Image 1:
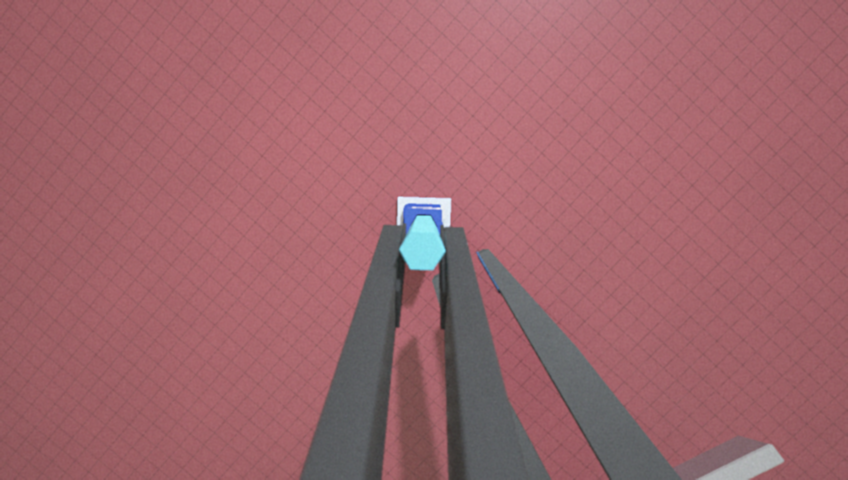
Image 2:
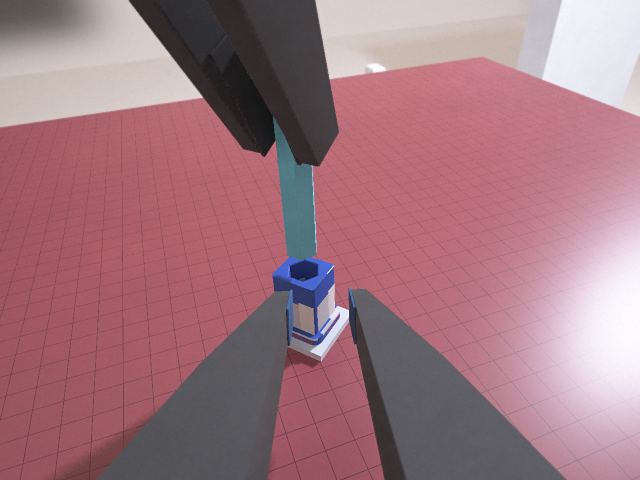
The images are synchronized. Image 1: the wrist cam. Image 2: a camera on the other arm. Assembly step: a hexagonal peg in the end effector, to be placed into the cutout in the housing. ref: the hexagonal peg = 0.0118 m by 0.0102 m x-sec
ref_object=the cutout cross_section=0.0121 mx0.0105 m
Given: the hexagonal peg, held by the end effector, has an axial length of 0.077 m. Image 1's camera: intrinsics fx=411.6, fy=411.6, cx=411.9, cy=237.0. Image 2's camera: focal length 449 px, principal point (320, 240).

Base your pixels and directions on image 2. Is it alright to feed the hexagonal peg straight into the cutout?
Yes. It's lined up and straight, so push it straight in.

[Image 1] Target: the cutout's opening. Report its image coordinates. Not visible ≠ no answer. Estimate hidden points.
(423, 226)

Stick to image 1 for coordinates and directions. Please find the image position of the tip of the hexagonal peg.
(423, 227)

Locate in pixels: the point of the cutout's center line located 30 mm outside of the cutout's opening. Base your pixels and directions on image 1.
(423, 231)

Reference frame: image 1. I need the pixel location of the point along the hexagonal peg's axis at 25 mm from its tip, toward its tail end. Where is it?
(423, 232)

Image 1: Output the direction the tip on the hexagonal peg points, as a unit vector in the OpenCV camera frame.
[0.03, -0.10, 0.99]

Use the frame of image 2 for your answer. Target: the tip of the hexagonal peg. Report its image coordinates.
(302, 250)

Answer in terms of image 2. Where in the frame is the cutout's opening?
(303, 270)

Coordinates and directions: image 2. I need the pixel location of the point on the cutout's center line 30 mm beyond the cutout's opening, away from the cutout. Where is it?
(298, 200)

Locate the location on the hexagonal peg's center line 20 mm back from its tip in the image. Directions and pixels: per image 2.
(298, 202)

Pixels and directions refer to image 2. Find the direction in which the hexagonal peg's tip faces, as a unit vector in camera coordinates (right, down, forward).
[0.04, 0.81, 0.59]

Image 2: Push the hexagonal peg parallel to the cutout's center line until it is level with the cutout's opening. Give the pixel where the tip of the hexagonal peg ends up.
(303, 269)

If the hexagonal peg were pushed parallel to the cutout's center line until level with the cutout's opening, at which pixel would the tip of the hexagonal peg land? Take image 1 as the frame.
(423, 226)
